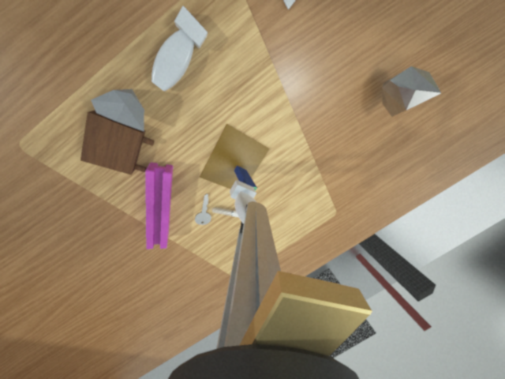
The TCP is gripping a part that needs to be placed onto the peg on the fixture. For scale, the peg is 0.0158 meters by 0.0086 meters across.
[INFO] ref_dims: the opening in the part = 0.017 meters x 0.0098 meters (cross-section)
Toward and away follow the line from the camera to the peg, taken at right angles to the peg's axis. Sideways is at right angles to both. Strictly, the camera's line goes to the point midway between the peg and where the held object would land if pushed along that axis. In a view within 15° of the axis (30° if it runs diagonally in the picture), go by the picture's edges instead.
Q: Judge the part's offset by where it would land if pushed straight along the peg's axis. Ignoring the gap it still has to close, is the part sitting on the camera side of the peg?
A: Yes

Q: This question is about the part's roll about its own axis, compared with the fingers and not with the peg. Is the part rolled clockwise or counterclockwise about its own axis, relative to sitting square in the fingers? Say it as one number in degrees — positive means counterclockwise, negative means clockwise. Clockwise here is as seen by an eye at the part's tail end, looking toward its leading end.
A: -14

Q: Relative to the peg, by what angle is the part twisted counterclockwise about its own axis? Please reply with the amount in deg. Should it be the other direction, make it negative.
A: 1

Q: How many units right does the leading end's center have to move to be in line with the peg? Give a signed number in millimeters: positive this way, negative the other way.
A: 8.9

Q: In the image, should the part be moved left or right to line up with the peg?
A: Right

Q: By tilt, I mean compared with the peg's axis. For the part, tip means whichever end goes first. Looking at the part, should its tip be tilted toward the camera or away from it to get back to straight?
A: toward

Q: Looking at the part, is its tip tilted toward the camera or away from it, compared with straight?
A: away
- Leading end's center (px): [241, 189]
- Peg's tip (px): [250, 188]
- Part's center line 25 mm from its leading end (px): [245, 201]
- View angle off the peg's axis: 35 degrees
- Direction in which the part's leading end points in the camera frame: [-0.21, -0.47, 0.86]
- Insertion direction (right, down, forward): [-0.28, -0.50, 0.82]
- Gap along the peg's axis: 1.2 mm
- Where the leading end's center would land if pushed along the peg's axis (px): [241, 189]
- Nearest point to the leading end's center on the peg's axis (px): [250, 189]
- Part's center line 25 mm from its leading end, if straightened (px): [247, 202]
